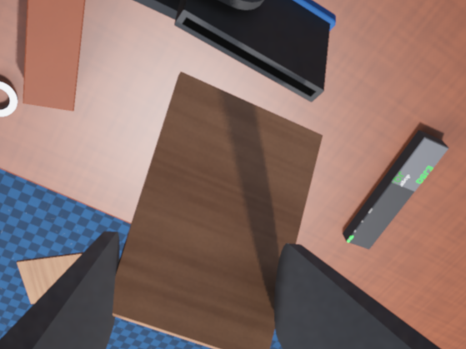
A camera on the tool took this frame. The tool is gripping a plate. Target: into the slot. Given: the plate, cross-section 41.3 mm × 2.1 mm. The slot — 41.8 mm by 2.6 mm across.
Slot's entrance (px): [251, 59]
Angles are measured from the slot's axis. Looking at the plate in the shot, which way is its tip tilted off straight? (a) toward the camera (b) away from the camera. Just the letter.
a
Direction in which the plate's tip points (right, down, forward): [0.27, -0.94, 0.23]
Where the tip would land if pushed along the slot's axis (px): [259, 62]
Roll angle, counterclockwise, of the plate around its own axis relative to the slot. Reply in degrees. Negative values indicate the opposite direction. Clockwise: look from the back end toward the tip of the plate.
7
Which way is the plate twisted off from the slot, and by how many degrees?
Counterclockwise, 7°
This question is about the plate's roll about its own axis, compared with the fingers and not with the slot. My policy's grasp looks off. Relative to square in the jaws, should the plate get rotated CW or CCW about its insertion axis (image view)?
CCW
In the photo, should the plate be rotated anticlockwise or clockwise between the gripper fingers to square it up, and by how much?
It should be rotated 15° anticlockwise between the fingers.
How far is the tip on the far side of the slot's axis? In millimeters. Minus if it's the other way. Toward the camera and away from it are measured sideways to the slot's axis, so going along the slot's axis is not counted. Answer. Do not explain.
0.7
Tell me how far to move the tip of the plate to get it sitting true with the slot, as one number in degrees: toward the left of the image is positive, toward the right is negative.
6°
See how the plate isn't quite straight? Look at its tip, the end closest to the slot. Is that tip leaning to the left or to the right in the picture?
Right
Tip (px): [252, 105]
